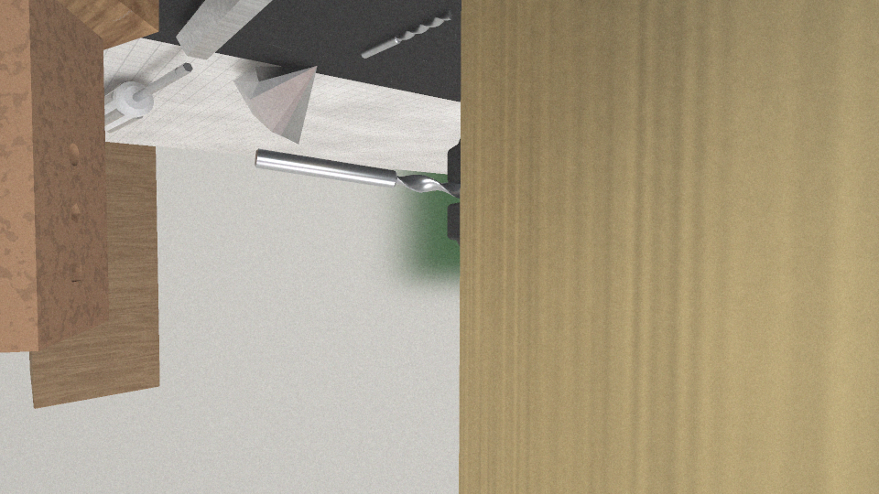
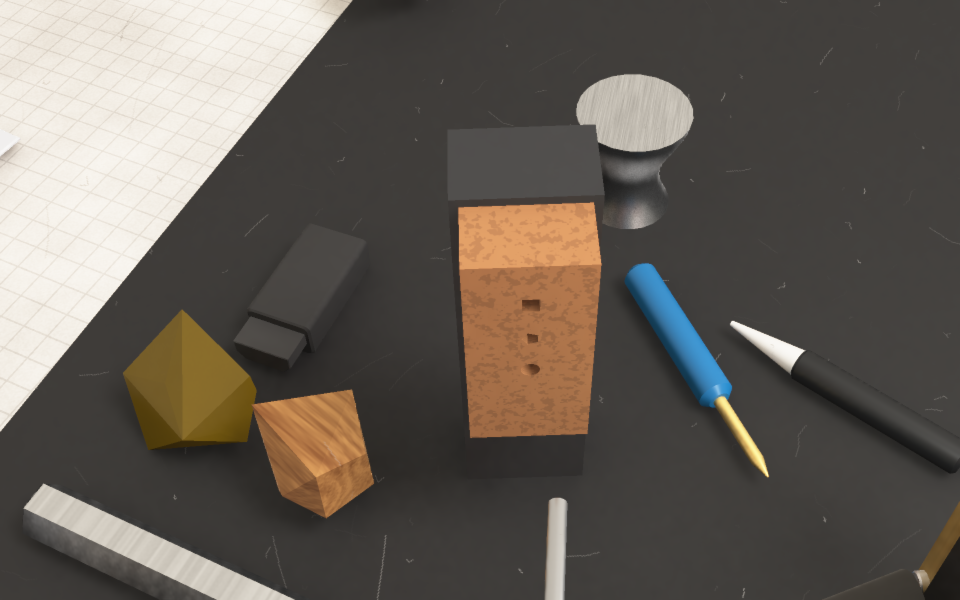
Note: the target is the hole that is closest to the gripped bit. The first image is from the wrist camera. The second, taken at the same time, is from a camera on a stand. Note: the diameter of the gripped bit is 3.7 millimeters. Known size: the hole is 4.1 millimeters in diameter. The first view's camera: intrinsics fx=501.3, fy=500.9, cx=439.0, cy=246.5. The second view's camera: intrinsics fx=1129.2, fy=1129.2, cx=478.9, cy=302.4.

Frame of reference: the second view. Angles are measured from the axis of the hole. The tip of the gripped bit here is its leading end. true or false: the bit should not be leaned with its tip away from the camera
true
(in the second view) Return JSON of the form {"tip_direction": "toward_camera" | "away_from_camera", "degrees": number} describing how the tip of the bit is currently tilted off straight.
{"tip_direction": "away_from_camera", "degrees": 7.0}
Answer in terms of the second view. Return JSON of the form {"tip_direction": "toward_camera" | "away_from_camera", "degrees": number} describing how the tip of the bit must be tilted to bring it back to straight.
{"tip_direction": "toward_camera", "degrees": 7.0}
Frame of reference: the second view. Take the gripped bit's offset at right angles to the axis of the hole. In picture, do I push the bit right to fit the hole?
No
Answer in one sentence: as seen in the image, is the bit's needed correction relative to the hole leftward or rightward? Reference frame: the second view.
Its needed correction is leftward.
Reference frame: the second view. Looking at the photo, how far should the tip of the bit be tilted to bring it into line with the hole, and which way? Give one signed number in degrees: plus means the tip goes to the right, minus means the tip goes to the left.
-5.3°
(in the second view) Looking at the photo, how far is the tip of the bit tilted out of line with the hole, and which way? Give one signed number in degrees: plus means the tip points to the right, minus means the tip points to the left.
5.3°
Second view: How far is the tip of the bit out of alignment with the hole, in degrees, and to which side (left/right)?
5.3 degrees, right
